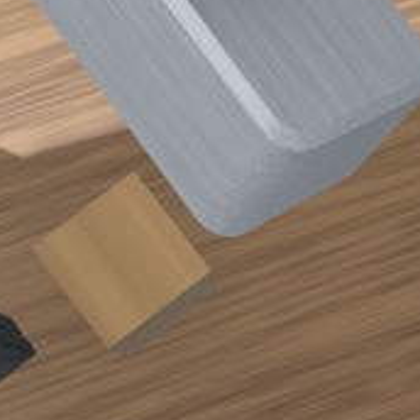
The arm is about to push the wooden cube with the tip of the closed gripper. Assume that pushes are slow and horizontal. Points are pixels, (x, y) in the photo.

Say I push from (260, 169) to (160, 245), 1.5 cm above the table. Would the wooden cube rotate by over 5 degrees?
No.

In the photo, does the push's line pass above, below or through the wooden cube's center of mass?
Through it

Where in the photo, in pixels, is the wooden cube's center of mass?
(131, 271)

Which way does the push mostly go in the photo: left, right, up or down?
left
